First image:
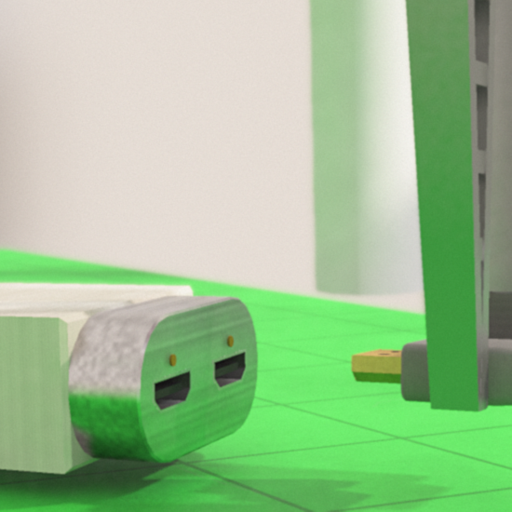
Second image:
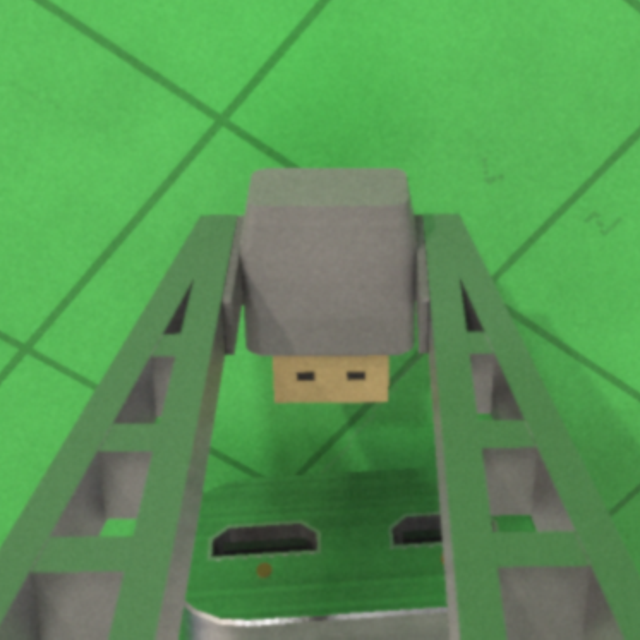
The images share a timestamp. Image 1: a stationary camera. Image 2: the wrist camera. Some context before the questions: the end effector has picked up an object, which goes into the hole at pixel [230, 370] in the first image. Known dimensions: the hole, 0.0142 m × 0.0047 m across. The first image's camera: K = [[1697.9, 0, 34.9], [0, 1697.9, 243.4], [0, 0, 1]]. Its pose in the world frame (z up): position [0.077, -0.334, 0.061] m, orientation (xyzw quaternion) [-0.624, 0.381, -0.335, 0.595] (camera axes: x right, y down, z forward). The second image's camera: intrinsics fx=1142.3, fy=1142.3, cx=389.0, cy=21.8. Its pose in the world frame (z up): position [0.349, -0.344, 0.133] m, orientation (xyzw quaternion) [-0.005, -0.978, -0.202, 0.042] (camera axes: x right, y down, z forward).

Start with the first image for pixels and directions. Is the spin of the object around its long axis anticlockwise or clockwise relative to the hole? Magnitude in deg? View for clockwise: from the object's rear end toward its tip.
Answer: 4° clockwise

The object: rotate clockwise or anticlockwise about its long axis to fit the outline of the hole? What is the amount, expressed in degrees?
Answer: 4° anticlockwise

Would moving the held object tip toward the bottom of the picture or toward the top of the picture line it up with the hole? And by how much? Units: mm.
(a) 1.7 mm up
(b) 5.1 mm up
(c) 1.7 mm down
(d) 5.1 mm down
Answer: c

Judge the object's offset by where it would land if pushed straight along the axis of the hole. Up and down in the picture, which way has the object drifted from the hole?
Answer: Up

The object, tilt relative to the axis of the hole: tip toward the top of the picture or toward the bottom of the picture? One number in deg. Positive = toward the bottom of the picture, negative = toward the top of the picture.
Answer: 0

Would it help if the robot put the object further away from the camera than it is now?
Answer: Yes

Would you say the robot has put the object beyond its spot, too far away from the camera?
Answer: No
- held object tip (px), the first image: (364, 365)
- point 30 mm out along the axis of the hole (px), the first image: (394, 377)
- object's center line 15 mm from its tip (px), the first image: (455, 369)
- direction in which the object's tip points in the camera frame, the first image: [-0.87, -0.01, 0.49]
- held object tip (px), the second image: (331, 391)
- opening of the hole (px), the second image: (264, 539)
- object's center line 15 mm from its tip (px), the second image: (330, 292)
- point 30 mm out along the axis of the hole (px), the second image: (256, 364)
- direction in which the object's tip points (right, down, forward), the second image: [-0.01, 0.92, 0.39]
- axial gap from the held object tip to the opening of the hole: 27.9 mm
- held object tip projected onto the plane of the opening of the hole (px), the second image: (334, 554)
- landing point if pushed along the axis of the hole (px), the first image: (208, 359)
